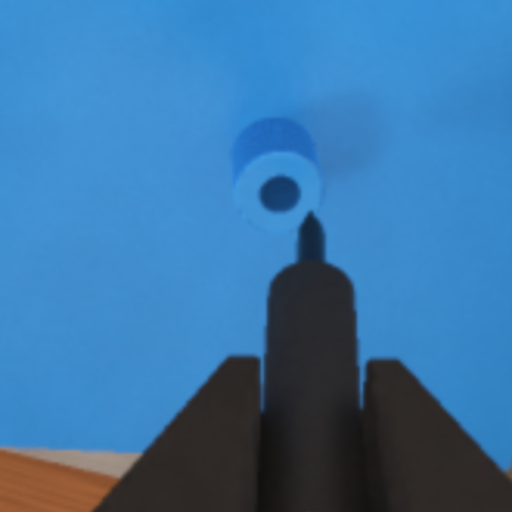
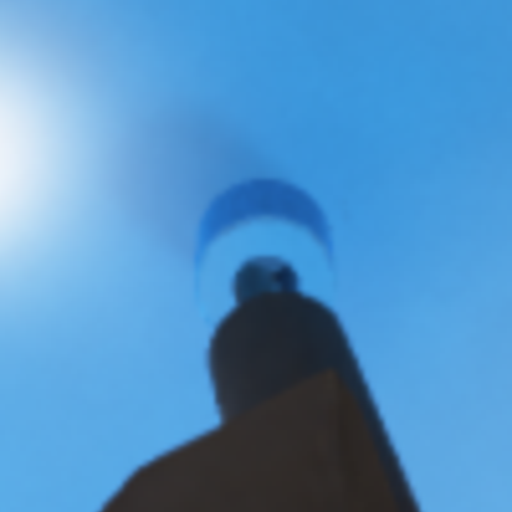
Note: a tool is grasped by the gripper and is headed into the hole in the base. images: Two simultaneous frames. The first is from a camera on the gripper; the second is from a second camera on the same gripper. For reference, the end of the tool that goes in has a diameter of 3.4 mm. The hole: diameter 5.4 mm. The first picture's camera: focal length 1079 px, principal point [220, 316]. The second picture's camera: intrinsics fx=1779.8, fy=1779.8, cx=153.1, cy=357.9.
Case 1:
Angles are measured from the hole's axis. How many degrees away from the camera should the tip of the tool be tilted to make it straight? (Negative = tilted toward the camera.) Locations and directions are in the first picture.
2.6°
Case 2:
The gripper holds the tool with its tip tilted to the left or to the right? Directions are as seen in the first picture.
The tip is tilted to the right.
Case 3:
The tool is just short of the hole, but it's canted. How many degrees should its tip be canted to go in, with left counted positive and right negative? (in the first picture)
+6.3°
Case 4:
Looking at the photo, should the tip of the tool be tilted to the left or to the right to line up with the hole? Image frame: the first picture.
To the left.
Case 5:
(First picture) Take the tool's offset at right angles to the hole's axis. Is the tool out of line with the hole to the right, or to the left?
right
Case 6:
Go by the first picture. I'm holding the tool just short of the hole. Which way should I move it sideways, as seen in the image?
Left.
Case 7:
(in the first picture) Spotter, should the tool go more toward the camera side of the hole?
Yes
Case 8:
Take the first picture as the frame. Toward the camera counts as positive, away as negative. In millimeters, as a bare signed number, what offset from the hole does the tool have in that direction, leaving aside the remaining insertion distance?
-1
